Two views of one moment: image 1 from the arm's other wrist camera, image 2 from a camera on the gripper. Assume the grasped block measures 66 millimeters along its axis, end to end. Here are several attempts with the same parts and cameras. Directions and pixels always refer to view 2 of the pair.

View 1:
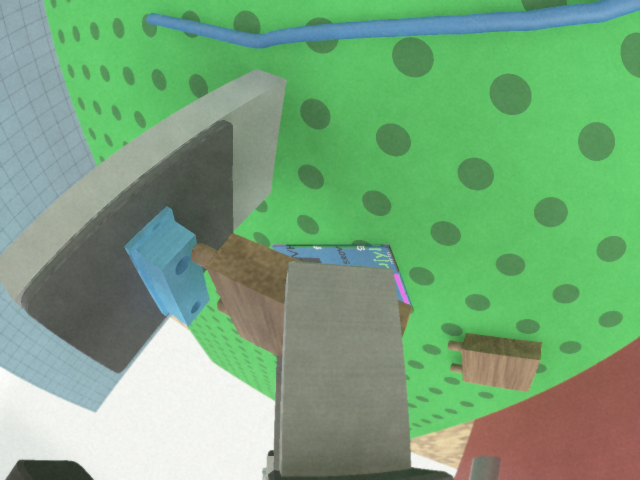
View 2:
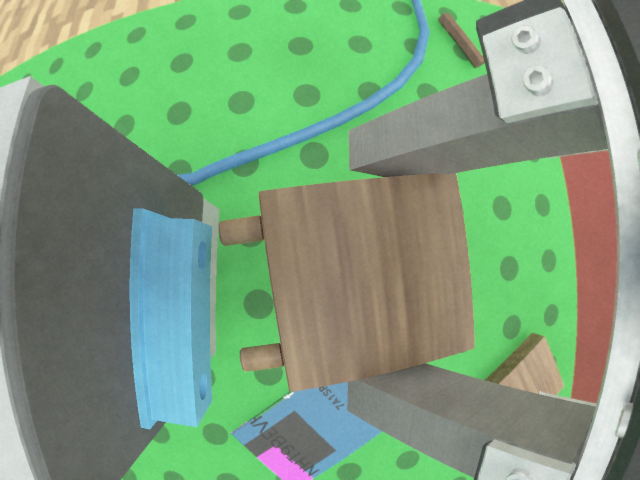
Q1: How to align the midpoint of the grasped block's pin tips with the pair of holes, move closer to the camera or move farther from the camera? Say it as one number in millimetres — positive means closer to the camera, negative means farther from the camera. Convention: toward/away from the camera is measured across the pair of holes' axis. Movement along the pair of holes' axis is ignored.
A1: 3.8
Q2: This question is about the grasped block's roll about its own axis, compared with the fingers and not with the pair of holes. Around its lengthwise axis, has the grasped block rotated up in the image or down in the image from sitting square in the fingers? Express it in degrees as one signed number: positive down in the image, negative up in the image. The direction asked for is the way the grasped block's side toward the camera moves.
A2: -0.2
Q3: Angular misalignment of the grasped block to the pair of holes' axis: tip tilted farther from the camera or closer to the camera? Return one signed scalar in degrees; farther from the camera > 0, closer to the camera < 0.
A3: -1.1
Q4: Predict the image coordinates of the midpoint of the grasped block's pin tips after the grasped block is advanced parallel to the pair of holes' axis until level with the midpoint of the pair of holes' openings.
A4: x=206, y=297
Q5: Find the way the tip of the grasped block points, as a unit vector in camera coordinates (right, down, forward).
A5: [-0.98, 0.14, -0.12]

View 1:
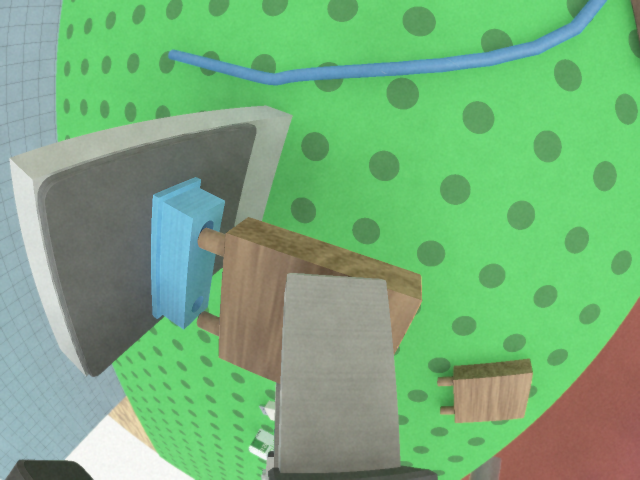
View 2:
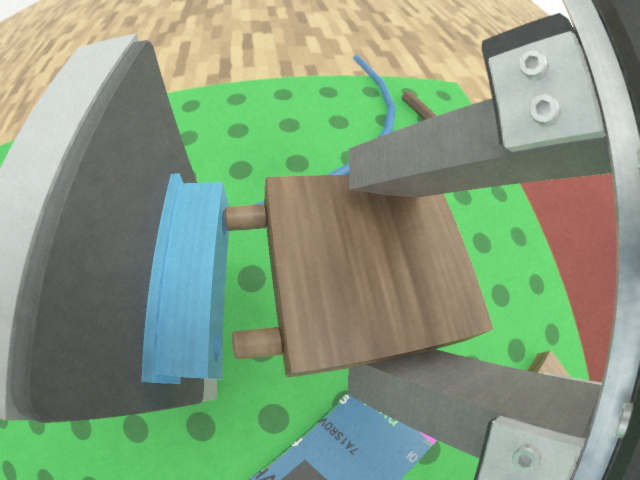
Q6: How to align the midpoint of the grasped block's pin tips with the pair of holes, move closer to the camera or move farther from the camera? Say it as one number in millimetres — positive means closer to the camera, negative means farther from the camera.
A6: -3.8
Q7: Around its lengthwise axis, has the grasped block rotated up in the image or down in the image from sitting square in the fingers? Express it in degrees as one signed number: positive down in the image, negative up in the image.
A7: -27.3
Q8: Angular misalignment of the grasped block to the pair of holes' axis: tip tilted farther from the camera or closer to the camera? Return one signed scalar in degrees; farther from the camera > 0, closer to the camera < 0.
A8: -6.3
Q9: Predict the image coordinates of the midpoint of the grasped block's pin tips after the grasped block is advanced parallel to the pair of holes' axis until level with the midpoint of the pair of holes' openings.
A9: x=216, y=277
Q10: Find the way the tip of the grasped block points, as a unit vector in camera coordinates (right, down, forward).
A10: [-0.97, 0.08, -0.22]

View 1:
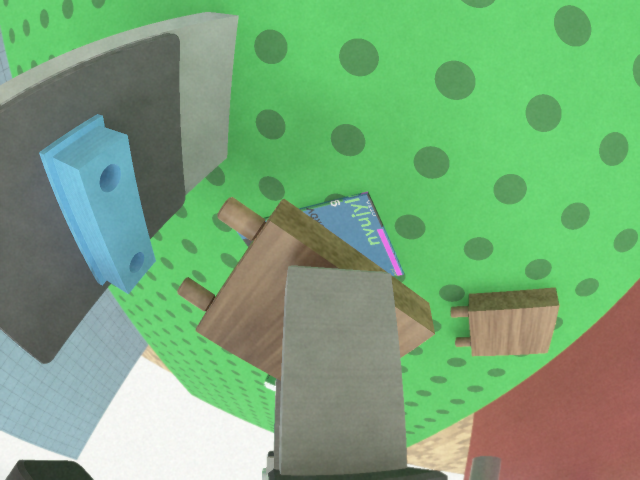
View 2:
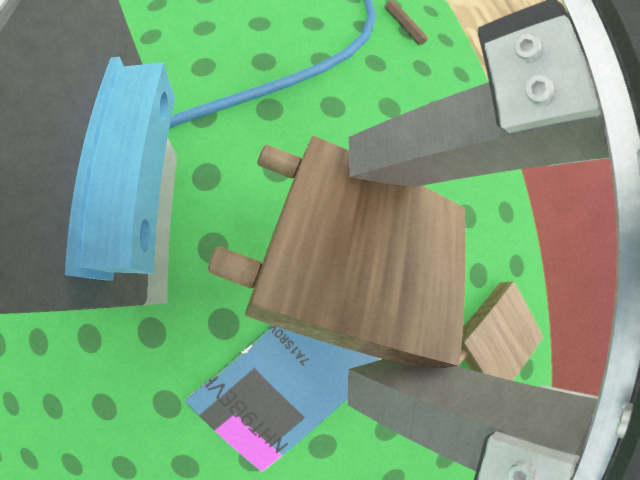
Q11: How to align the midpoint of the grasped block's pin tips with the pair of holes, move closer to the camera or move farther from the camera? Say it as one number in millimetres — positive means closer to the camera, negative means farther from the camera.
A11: 5.4
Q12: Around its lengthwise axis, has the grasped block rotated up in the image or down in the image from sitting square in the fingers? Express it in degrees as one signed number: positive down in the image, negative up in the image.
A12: -24.7
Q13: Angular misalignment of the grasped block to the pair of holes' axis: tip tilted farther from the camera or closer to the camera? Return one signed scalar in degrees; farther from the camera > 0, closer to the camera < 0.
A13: 5.0
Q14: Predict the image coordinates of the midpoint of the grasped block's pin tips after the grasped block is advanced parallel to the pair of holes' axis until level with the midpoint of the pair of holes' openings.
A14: x=158, y=200
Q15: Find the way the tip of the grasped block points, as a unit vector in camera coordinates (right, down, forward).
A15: [-0.92, -0.35, -0.17]
